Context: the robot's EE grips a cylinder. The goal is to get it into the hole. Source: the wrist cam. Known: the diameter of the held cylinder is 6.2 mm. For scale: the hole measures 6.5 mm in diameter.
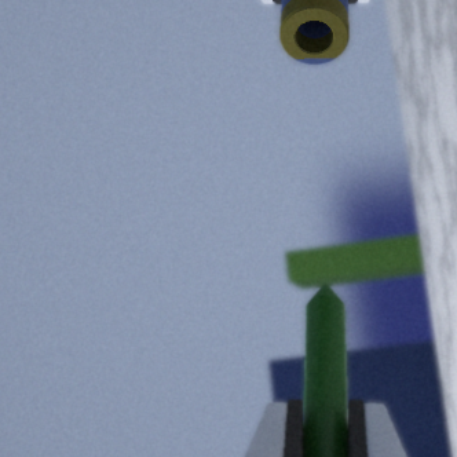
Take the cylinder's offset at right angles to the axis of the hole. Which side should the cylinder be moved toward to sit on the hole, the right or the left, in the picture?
left
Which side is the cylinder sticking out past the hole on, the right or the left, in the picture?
right
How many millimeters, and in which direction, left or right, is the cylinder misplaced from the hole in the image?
2.2 mm, right
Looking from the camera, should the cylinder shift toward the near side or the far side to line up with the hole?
Near side
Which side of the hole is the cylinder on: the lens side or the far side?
the far side
